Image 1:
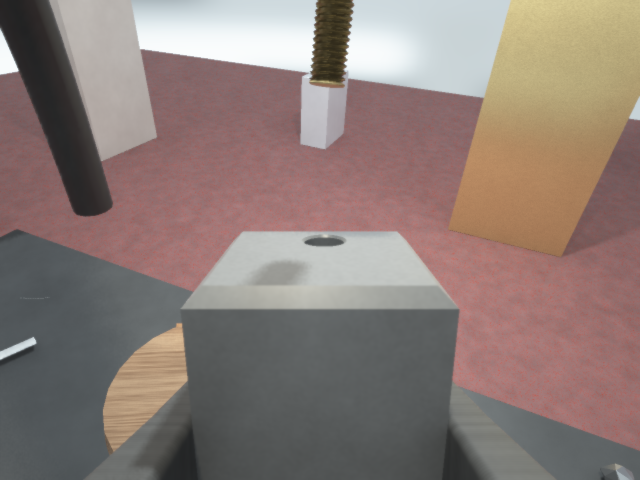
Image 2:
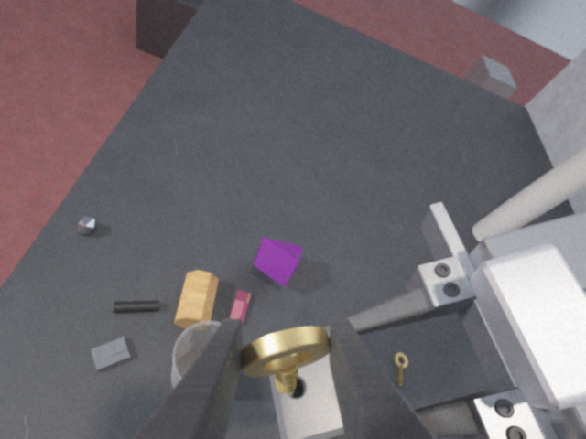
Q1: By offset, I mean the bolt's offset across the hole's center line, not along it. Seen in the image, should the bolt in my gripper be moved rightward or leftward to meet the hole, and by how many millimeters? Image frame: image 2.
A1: Rightward, 3.9 mm

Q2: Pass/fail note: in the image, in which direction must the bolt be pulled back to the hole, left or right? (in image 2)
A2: Right

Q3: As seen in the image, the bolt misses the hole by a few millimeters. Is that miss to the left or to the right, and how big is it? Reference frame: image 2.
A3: To the left, 3.9 mm

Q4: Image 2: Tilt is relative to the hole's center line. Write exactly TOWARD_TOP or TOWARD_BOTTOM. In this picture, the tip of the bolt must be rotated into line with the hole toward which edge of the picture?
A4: TOWARD_TOP

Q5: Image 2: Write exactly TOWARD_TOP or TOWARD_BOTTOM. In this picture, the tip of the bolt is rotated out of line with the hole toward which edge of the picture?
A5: TOWARD_BOTTOM
